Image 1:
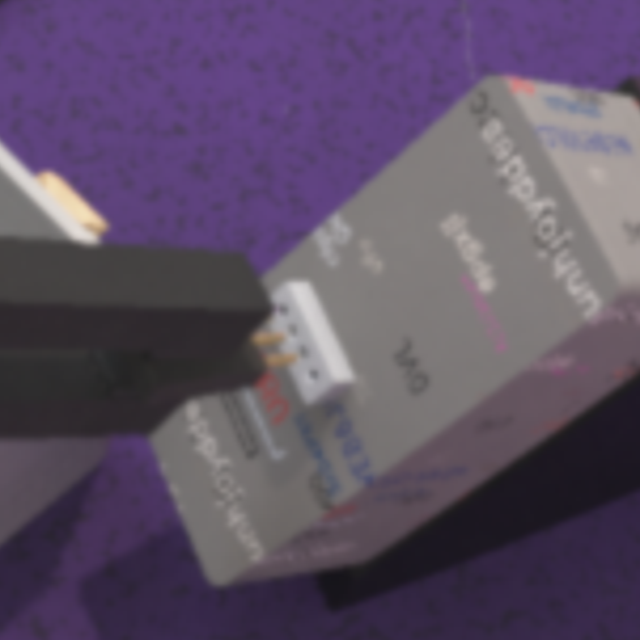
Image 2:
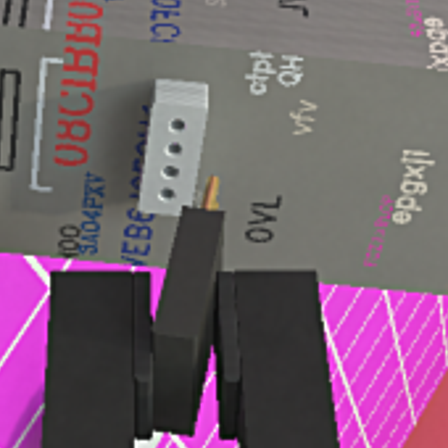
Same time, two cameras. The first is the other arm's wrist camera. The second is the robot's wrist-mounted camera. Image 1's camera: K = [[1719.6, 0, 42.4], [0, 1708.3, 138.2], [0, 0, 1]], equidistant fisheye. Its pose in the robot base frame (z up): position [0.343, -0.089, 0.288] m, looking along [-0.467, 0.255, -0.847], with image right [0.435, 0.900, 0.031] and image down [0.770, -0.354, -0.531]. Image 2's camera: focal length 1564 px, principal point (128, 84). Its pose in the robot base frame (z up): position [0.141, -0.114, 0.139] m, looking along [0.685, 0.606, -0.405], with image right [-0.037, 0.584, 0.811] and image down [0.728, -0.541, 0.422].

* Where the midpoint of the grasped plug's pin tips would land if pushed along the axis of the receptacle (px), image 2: (211, 165)
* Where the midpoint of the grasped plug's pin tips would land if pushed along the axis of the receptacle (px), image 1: (318, 326)
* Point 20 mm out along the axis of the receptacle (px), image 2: (169, 286)
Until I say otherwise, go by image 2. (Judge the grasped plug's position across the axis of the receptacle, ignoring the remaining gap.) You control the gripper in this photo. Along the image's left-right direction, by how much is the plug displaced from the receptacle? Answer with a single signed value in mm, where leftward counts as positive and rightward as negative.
-5 mm
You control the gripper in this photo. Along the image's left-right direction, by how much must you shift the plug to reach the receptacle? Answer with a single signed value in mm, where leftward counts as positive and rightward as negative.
+5 mm
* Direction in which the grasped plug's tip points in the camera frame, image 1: [0.84, -0.04, 0.54]
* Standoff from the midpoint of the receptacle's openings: 8 mm
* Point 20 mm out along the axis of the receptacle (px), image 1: (195, 345)
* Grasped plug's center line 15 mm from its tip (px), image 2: (189, 313)
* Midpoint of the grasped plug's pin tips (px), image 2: (211, 216)
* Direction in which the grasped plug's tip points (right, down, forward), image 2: [0.19, -0.61, 0.77]
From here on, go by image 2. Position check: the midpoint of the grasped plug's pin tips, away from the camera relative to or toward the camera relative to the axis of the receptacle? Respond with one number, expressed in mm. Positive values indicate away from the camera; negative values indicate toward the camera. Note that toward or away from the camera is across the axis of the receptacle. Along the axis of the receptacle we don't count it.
1
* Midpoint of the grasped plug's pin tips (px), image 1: (277, 327)
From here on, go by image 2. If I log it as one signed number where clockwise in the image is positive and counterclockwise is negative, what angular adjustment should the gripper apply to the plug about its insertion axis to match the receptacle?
6°
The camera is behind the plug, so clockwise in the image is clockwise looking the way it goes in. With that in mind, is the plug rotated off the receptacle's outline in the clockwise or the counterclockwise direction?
It's rotated off in the counterclockwise direction.
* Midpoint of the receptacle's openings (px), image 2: (172, 161)
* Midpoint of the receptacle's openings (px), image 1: (297, 343)
